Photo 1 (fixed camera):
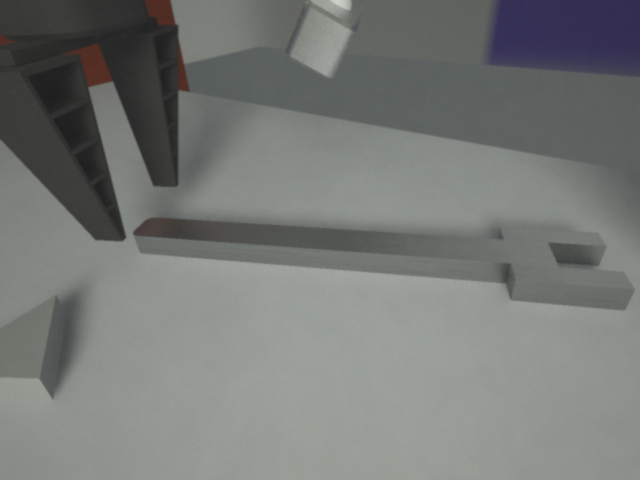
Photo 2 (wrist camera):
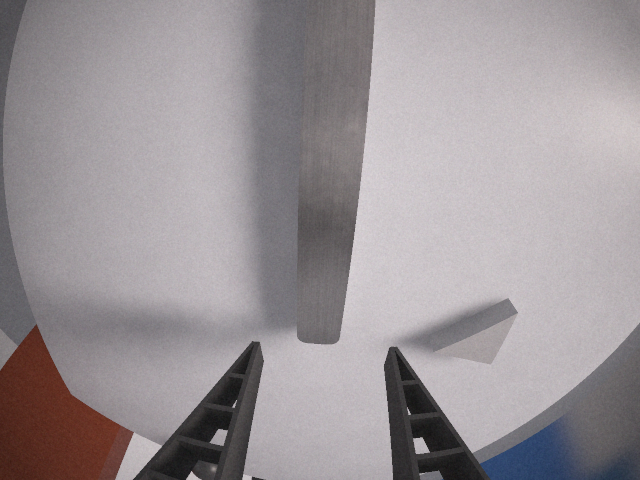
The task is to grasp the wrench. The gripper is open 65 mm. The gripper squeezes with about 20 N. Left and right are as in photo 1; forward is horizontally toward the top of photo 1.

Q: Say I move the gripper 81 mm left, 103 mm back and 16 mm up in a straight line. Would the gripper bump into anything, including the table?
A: No
